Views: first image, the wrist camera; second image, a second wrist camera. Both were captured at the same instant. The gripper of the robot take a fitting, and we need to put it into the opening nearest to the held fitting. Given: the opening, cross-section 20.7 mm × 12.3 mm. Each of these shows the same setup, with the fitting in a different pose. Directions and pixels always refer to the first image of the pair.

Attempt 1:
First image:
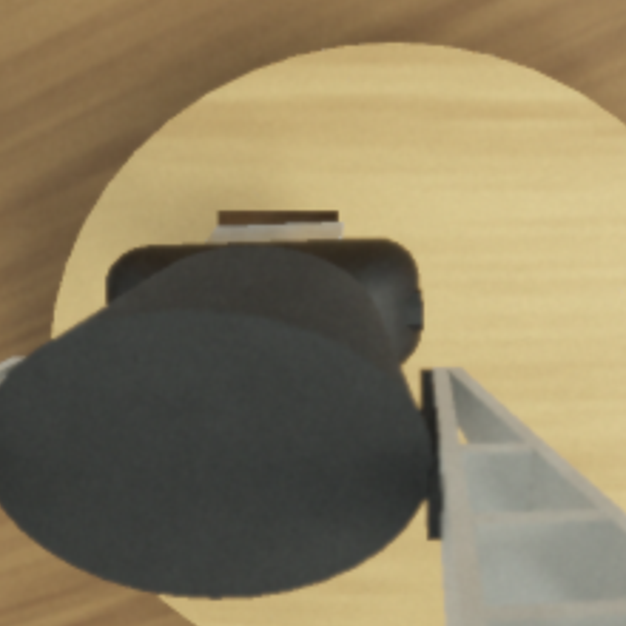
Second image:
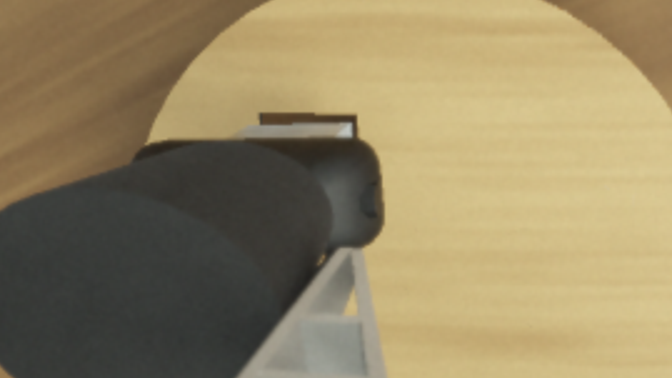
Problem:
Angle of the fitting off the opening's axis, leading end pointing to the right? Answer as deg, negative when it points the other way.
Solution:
0
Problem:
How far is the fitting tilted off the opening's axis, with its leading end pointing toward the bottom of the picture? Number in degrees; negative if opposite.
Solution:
0
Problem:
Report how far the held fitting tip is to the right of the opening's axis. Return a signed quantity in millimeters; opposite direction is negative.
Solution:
1.8
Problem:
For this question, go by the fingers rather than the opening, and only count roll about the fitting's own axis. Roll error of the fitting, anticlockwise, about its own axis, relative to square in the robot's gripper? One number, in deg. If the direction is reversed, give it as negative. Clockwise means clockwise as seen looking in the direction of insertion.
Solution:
3

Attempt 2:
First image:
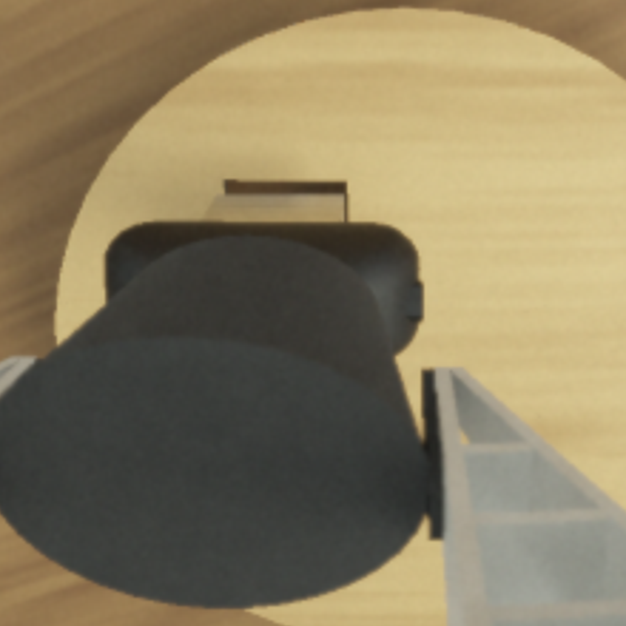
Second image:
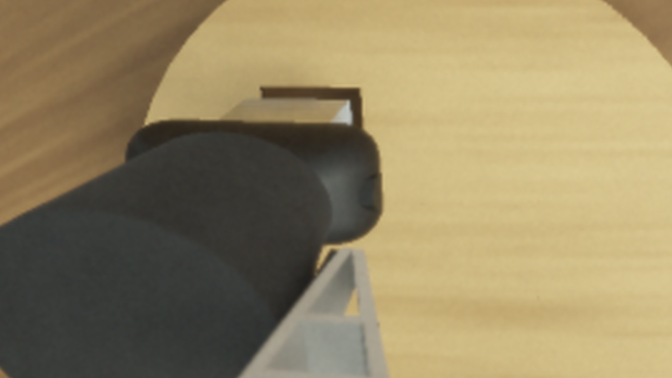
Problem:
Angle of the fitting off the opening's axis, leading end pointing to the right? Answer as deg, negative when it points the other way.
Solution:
0
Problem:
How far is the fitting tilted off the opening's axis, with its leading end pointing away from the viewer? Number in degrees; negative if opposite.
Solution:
0
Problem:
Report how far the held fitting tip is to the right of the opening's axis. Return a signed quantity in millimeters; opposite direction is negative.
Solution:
0.0
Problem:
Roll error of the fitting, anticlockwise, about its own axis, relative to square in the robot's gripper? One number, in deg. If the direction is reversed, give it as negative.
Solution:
0

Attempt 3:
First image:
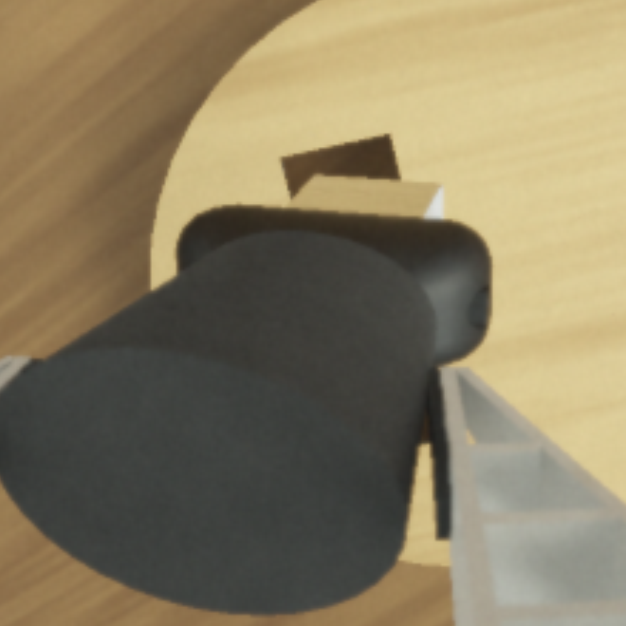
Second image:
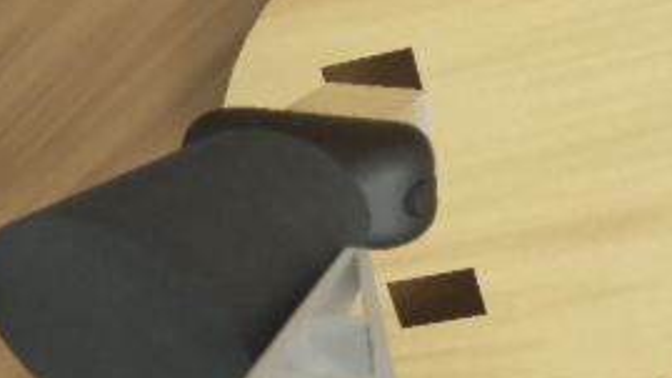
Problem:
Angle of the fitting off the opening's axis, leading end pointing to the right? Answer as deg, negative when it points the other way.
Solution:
13
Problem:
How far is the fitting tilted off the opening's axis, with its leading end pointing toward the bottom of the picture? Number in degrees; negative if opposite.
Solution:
-3
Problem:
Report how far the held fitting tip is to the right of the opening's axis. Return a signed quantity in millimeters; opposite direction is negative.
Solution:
7.1
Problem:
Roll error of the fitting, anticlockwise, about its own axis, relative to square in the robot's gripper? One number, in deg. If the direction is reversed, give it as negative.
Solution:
0

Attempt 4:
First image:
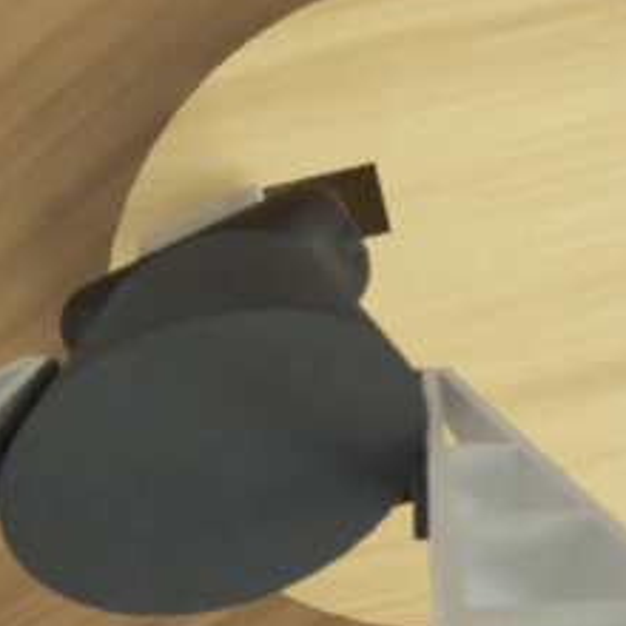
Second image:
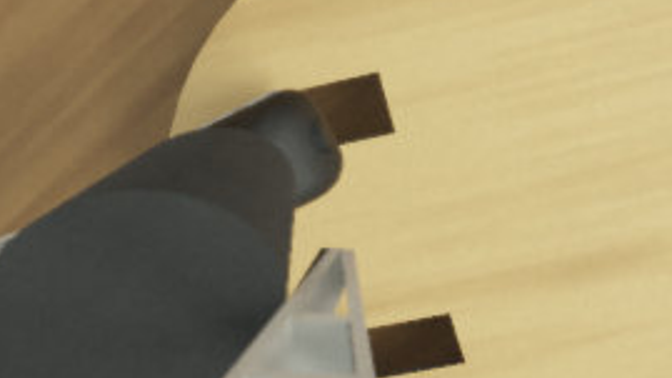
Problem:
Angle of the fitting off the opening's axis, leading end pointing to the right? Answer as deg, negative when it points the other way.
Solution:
-5
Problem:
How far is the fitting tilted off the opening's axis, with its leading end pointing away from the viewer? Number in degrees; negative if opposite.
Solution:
2
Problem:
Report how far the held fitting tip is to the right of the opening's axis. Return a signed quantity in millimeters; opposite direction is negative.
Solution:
-15.9
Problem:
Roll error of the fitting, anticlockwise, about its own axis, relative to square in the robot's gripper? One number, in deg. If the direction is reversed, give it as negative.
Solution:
25

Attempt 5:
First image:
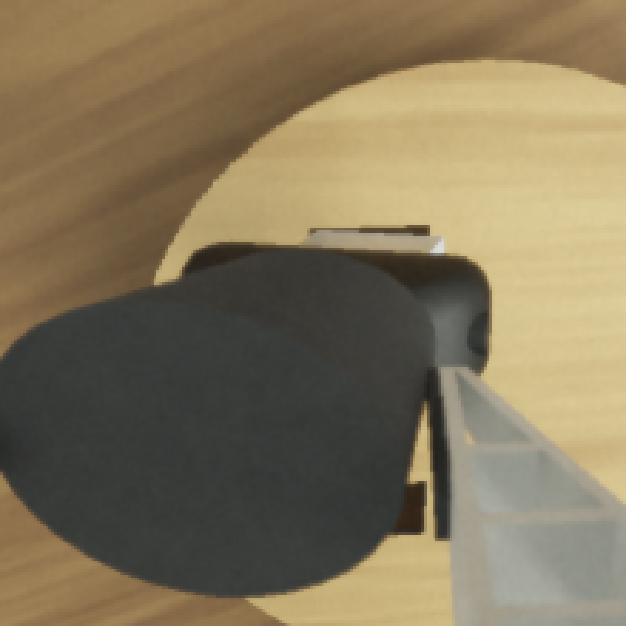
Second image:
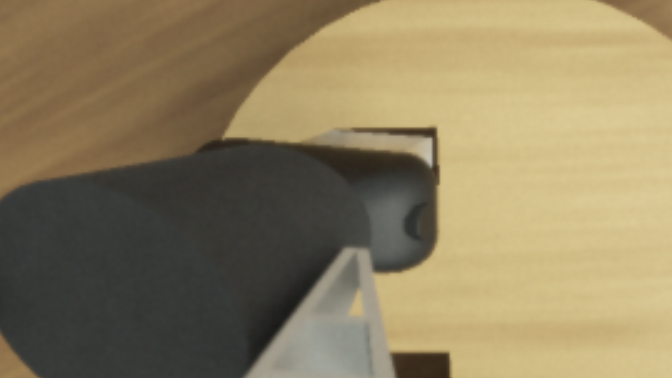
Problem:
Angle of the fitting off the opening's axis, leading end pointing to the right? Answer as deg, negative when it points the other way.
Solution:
17
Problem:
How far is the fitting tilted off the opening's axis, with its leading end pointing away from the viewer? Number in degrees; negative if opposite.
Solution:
11
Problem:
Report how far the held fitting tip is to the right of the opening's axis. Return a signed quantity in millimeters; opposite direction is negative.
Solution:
1.6
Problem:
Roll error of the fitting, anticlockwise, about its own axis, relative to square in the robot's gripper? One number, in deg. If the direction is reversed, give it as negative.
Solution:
0

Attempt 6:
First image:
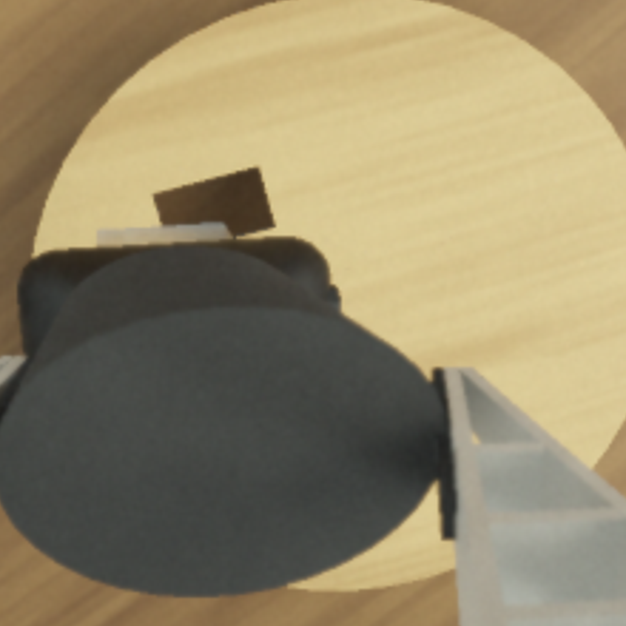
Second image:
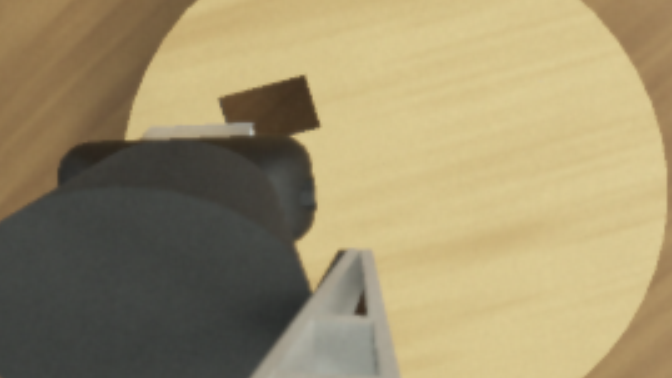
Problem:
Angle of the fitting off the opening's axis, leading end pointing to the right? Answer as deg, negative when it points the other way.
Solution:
-8
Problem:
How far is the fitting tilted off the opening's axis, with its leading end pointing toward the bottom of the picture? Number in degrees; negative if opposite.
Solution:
3
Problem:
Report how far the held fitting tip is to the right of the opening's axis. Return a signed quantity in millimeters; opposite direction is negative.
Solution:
-8.0
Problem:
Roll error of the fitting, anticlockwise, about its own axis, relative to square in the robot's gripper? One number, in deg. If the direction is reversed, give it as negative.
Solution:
1
